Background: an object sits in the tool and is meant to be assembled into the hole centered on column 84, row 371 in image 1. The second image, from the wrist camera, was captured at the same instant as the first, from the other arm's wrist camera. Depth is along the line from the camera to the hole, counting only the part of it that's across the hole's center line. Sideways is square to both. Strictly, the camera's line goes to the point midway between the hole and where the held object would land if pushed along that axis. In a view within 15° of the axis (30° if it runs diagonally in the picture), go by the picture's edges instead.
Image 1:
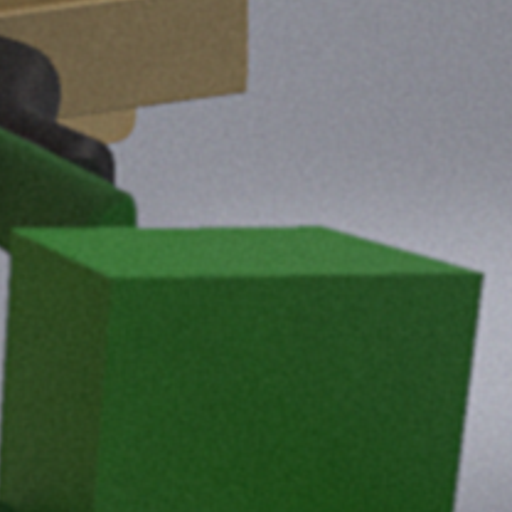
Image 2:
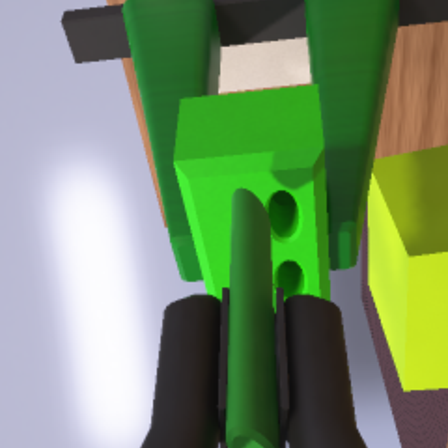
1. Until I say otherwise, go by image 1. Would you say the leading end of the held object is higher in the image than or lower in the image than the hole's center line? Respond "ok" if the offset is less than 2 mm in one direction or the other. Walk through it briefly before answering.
Leading end at (106, 251), hole at (84, 371)
Gap along the axis ≈ 6.6 mm
Pushed straight in, it lands at (148, 270)
Its miss has a component of 120.1 px toward the top of the picture
Scale that way ≈ 14.34 px/mm
Offset = 120.1 / 14.34 = 8.4 mm
Answer: Higher
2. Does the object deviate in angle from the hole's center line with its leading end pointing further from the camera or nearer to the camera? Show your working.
Leading end at (106, 251)
20 mm back along its center line: (6, 190)
If it were straight, that would be at (8, 208)
The difference has a component of 12.0 px nearer to the camera
At about 10.73 px/mm, that's 12.0 / 10.73 = 1.1 mm
Its tail end leans asin(1.1 / 20) = 3° that way, so its leading end points further from the camera
Answer: Further
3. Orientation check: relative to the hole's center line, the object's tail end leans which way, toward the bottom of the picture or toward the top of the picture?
Up
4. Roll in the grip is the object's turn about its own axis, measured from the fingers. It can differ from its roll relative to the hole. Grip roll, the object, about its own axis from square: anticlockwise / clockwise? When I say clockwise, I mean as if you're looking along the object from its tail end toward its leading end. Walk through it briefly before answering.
Across its leading end, its midline runs from (87, 301) to (125, 201)
Square in the fingers, that would run from (107, 302) to (105, 200)
So it's rolled about 22° anticlockwise
Answer: Anticlockwise
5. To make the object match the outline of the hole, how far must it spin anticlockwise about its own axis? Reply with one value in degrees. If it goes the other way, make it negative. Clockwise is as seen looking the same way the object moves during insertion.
-15
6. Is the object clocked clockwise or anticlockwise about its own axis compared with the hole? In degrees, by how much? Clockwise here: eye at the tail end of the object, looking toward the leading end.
Anticlockwise, 15°
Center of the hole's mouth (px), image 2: (283, 217)
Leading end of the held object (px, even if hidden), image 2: (251, 212)
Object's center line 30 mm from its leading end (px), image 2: (253, 384)
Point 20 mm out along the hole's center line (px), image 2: (287, 320)
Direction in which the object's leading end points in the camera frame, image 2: [0.00, -0.73, 0.68]
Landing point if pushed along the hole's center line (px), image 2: (251, 181)
